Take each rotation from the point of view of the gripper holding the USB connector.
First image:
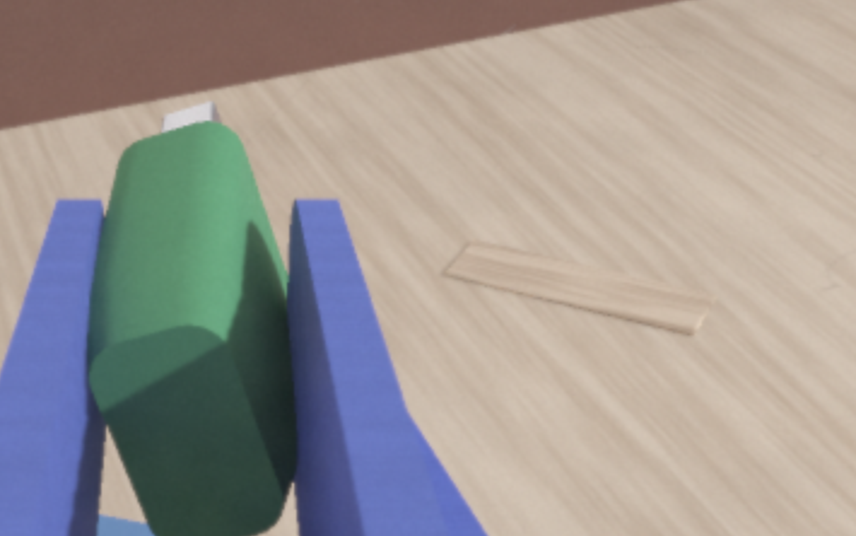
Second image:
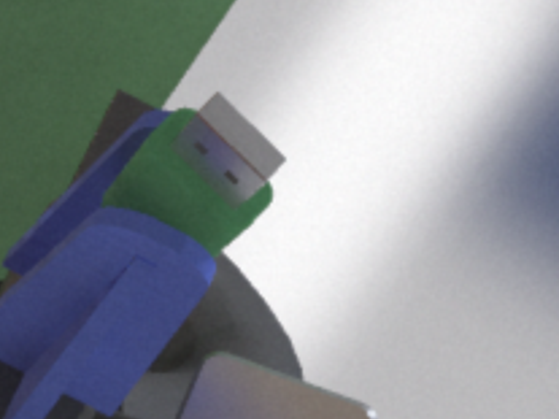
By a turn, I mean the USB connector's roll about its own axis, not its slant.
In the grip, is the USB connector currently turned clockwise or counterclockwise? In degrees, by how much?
18 deg counterclockwise
